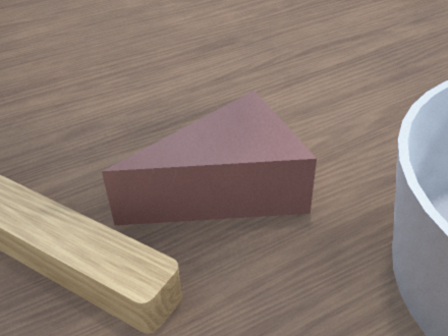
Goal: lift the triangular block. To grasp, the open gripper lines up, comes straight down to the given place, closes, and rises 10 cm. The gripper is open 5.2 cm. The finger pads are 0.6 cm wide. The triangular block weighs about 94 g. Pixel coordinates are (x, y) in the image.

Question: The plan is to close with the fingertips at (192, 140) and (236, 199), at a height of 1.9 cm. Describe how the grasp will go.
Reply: It's held firmly, and lifts cleanly.
